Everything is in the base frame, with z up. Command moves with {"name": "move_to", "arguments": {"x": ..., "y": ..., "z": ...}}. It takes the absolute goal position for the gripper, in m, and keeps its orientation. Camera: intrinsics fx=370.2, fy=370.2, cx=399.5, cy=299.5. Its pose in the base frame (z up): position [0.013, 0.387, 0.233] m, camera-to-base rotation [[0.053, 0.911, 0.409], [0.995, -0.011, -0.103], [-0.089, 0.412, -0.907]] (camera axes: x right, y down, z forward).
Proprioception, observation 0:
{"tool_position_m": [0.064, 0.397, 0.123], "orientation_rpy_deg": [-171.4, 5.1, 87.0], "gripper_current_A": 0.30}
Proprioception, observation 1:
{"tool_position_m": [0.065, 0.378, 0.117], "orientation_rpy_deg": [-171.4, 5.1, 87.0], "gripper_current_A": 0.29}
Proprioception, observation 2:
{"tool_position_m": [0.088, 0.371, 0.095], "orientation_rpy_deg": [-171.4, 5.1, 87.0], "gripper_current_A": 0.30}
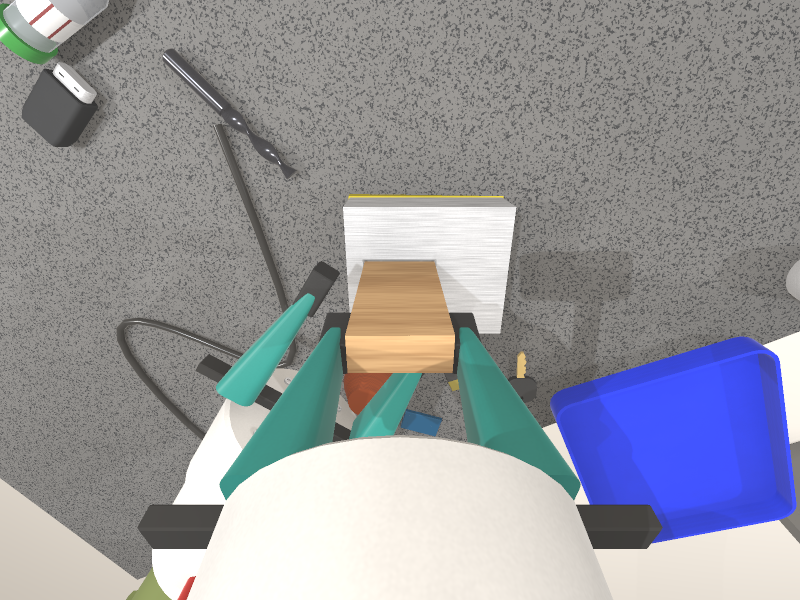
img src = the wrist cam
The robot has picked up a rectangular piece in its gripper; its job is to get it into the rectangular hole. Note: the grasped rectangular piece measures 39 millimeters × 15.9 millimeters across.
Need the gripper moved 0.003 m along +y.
{"name": "move_to", "arguments": {"x": 0.088, "y": 0.374, "z": 0.095}}
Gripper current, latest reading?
0.30 A
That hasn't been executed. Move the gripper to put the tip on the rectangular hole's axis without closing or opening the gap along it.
{"name": "move_to", "arguments": {"x": 0.088, "y": 0.371, "z": 0.095}}
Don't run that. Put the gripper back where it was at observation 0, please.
{"name": "move_to", "arguments": {"x": 0.064, "y": 0.397, "z": 0.123}}
